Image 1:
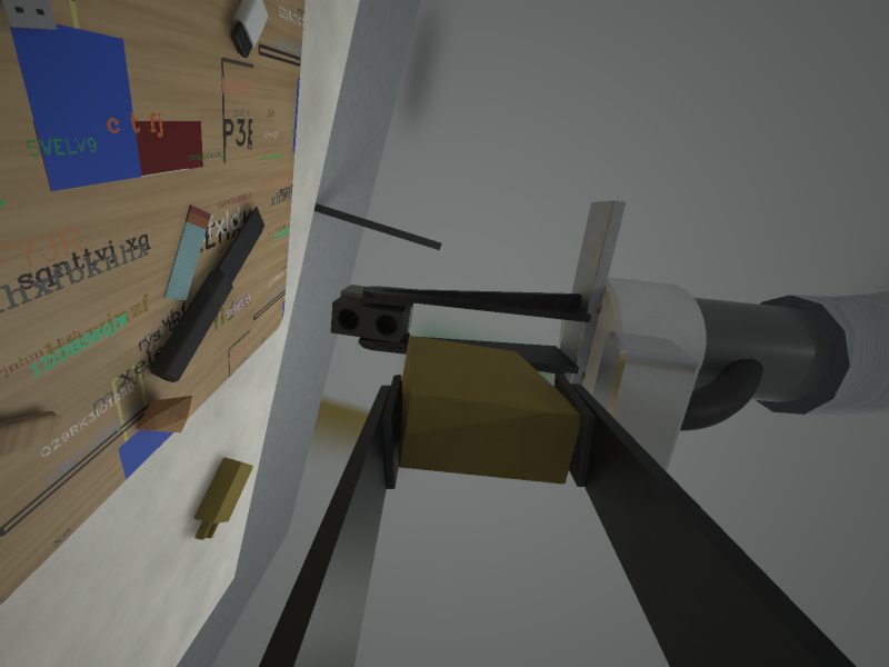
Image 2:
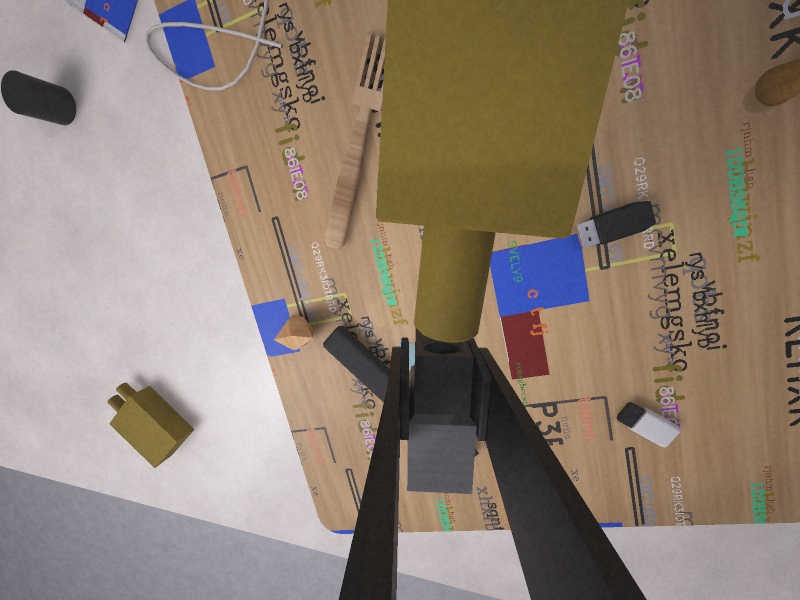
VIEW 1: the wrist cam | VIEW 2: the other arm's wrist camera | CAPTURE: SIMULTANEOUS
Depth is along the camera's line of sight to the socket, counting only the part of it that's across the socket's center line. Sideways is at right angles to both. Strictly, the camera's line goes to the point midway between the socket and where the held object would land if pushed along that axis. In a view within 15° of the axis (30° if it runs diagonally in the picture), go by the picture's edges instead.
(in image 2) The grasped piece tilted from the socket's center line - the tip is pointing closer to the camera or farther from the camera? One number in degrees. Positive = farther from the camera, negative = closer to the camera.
+5

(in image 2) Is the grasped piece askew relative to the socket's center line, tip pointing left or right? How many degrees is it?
Left, 5°

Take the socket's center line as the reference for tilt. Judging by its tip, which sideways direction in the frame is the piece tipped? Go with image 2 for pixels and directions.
Left

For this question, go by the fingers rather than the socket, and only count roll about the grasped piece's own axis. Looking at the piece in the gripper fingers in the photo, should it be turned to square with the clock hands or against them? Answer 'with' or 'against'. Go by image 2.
against

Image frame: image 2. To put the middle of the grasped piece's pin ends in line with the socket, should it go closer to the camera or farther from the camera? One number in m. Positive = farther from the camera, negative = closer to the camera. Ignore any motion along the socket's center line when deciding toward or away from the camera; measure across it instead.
+0.0397

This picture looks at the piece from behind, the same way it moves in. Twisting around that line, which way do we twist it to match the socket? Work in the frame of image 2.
Counterclockwise.

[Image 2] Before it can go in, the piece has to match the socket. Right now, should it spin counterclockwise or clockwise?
counterclockwise
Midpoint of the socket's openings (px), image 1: x=366, y=322
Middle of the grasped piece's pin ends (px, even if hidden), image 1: x=454, y=355
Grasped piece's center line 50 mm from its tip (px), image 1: x=476, y=406
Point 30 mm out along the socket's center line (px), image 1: x=349, y=344
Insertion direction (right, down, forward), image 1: [0.01, -0.29, 0.96]
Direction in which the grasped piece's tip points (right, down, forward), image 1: [-0.10, -0.22, 0.97]
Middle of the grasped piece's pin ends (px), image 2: x=443, y=308
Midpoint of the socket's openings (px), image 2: x=439, y=334
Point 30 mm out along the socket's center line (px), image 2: x=443, y=229
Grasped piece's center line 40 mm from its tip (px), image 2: x=483, y=6
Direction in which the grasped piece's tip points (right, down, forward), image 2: [-0.08, 0.94, 0.33]
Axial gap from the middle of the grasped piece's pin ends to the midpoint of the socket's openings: 0.0183 m
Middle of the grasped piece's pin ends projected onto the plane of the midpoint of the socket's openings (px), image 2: x=439, y=409
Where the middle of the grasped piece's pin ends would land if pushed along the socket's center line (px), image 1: x=453, y=341
